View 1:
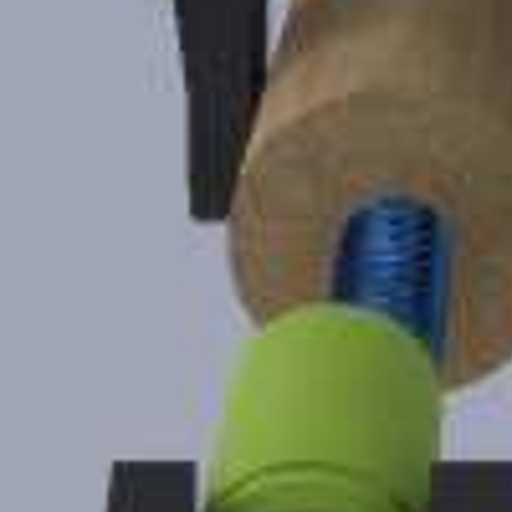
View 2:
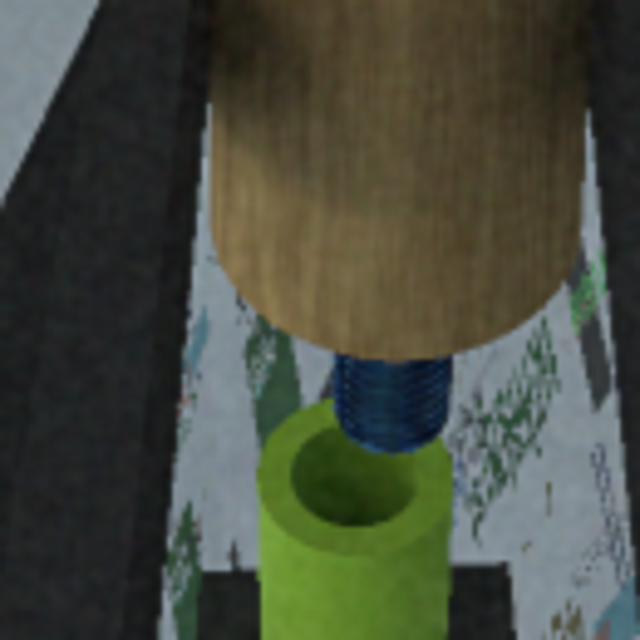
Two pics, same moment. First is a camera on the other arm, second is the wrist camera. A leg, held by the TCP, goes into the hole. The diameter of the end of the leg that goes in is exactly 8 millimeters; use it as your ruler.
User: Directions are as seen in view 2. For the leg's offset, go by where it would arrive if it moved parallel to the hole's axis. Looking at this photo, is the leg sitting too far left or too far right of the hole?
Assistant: It's sitting too far right.
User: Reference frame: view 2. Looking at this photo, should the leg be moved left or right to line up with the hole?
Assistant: It should be moved left.
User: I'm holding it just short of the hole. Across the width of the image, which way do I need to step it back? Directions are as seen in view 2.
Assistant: To the left.
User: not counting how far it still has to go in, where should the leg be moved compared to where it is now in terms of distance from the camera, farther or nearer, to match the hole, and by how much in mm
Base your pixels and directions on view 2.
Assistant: nearer, 0.8 mm
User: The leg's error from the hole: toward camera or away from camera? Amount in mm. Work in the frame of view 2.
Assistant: Away from camera, 0.8 mm.
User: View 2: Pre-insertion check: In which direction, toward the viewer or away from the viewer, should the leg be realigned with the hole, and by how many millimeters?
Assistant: Toward the viewer, 0.8 mm
